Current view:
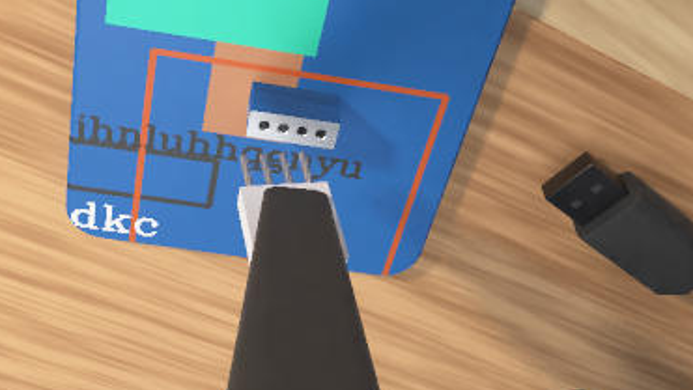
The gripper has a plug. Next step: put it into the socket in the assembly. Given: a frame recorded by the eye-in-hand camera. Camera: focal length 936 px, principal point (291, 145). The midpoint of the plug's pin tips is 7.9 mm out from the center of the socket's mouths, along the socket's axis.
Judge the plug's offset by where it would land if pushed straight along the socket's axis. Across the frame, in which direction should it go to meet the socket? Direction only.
right
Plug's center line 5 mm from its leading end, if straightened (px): (272, 173)
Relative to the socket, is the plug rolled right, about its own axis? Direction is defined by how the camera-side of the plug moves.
No
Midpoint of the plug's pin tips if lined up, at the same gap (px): (292, 156)
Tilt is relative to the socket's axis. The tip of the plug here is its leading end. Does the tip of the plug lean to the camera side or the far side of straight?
It leans to the camera side, by 9°.
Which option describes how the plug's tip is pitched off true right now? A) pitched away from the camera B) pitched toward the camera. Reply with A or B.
B
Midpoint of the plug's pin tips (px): (272, 155)
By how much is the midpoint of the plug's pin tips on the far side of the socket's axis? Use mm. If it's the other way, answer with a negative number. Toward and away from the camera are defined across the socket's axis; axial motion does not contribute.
0
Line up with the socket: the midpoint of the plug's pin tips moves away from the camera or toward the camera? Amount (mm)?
0 mm
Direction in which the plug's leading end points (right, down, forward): [-0.19, -0.71, 0.67]
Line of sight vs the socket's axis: 36°
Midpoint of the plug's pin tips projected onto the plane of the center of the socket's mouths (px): (273, 128)
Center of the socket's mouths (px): (292, 130)
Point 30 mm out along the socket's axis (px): (293, 243)
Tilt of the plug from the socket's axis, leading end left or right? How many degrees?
Left, 11°
